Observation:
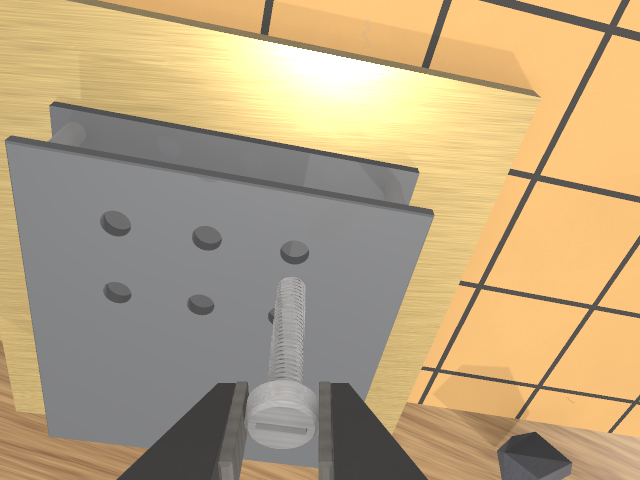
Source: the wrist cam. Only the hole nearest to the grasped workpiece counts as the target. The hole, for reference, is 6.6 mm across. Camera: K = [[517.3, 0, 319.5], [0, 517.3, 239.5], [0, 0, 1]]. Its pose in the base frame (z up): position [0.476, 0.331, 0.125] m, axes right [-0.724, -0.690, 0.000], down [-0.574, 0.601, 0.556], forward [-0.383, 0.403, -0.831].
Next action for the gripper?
It's lined up and straight, so guide it straight in.
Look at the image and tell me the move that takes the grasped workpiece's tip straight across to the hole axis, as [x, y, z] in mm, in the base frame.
[-0.1, 0.0, 0.0]
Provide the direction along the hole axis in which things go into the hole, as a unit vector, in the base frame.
[0.00, 0.00, -1.00]
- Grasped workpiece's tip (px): (291, 287)
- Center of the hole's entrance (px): (294, 252)
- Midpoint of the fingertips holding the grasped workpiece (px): (284, 398)
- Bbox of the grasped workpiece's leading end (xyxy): [277, 276, 305, 298]
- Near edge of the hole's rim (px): (295, 240)
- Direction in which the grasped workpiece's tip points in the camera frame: [0.00, -0.56, 0.83]
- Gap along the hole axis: 12.5 mm
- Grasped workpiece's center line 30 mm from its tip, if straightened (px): (283, 408)
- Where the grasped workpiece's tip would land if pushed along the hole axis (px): (294, 252)
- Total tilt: 0°
